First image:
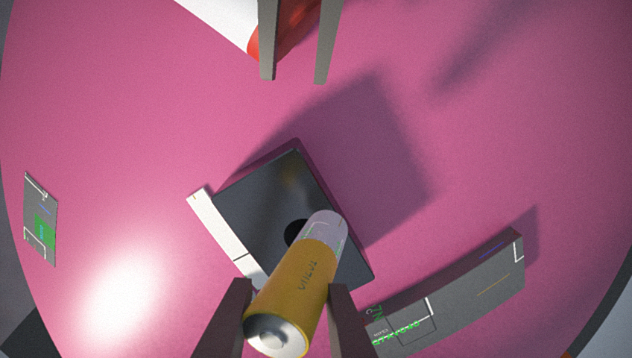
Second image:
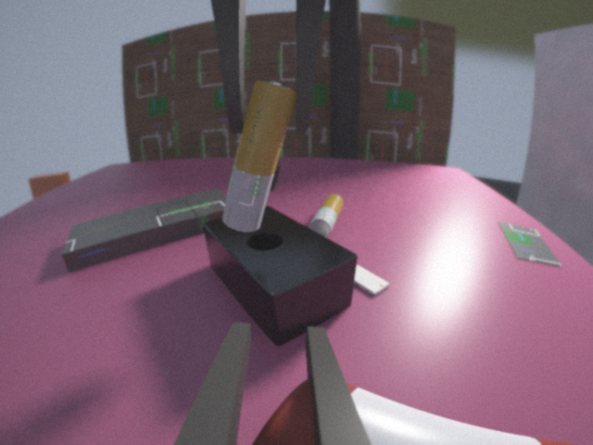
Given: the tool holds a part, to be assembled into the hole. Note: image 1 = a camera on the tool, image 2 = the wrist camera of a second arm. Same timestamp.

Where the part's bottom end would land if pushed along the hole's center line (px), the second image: (244, 254)
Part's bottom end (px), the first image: (327, 229)
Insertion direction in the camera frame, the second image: [-0.01, 0.91, 0.42]
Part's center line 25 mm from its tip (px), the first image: (313, 258)

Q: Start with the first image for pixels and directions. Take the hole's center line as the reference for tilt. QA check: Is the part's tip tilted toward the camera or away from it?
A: The tip is tilted 3° away from the camera.
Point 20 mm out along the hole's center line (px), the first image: (303, 257)
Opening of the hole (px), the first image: (303, 236)
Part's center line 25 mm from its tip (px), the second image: (252, 173)

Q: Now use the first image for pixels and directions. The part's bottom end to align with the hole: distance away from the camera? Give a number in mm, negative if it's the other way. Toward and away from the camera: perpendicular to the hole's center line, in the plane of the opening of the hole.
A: +12.5

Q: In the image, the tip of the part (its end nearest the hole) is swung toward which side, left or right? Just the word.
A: right

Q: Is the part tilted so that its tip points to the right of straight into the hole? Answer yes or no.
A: yes
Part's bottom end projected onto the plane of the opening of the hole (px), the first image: (324, 212)
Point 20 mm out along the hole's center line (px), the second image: (262, 207)
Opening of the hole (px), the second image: (264, 241)
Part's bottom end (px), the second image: (241, 222)
